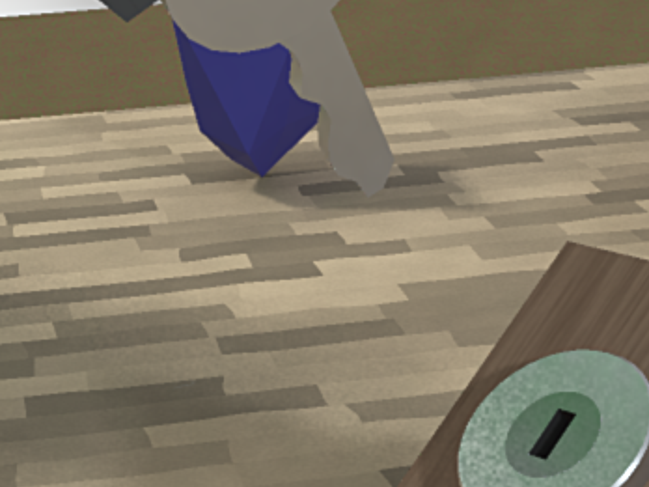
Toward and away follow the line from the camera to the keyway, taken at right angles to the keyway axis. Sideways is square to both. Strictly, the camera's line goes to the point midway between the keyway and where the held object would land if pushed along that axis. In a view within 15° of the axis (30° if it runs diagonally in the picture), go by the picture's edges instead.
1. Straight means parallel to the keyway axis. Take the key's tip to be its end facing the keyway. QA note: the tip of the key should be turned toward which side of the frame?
Right
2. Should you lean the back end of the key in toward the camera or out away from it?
away
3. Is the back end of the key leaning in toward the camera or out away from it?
toward
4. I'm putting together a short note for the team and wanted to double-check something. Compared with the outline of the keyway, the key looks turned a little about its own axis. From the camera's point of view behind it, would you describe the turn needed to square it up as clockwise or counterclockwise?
Counterclockwise
